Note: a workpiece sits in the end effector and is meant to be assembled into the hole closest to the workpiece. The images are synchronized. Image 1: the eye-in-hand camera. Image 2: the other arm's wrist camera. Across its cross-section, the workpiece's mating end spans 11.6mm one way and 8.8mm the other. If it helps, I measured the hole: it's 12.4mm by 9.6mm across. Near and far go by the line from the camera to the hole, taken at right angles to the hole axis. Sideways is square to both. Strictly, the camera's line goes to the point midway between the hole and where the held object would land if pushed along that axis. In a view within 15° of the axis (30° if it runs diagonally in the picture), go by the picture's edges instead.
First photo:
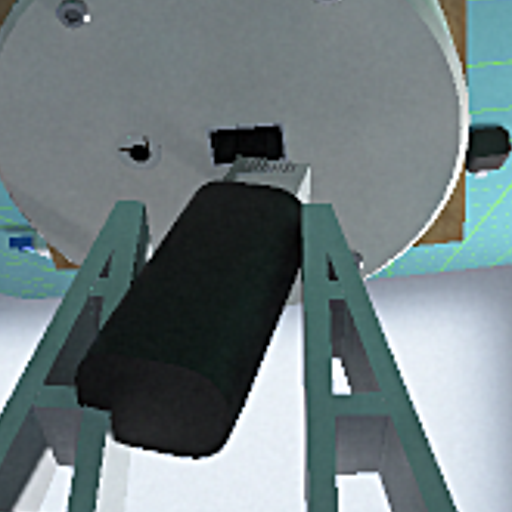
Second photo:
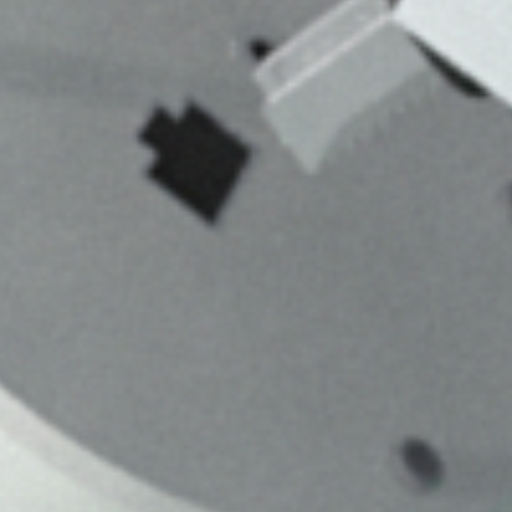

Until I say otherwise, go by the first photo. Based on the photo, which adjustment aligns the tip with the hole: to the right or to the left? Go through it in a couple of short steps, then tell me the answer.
Tip at (274, 178), hole at (247, 145)
Gap along the axis ≈ 13.8 mm
Pushed straight in, it lands at (274, 128)
Its miss has a component of 26.5 px to the right
Scale that way ≈ 5.84 px/mm
Offset = 26.5 / 5.84 = 4.5 mm
=> left
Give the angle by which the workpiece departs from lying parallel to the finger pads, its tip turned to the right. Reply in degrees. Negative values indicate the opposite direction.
12
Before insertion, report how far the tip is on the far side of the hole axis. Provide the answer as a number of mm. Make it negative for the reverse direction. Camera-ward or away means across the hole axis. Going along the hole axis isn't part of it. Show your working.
The first photo: tip at (274, 178), hole at (247, 145)
The second photo: tip at (298, 120), hole at (201, 162)
Let g be the gap along the axis, d the offset away from the first photo's camera, and s the offset to the right in the first photo
s ≈ 4.5 mm
In the first photo it looks 5.1 mm out along the axis: 0.59 g + 0.81 d - 0.02 s = 5.1
In the second photo it looks 8.1 mm out along the axis: 0.79 g + 0.01 d - 0.62 s = 8.1
Solving: g = 13.8 mm, d = -3.7 mm
=> -3.7
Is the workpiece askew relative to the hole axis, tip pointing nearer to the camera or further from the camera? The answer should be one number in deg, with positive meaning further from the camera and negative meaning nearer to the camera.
11
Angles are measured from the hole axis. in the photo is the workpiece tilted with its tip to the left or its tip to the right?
right
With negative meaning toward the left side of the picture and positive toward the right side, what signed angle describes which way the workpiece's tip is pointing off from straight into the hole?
+13°
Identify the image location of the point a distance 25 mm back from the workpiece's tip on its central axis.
(231, 258)
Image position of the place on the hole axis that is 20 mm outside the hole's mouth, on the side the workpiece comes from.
(243, 220)
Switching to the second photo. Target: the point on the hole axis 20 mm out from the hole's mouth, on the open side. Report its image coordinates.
(328, 22)
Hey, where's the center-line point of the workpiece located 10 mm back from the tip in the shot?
(390, 54)
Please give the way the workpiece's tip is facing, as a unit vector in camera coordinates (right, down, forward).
[-0.78, 0.53, 0.32]
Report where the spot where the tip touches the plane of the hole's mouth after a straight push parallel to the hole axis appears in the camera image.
(210, 215)
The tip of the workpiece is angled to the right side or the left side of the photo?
It is angled to the left side.
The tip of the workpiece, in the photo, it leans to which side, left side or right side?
left
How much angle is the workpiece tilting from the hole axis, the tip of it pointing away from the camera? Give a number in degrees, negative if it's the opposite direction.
-14
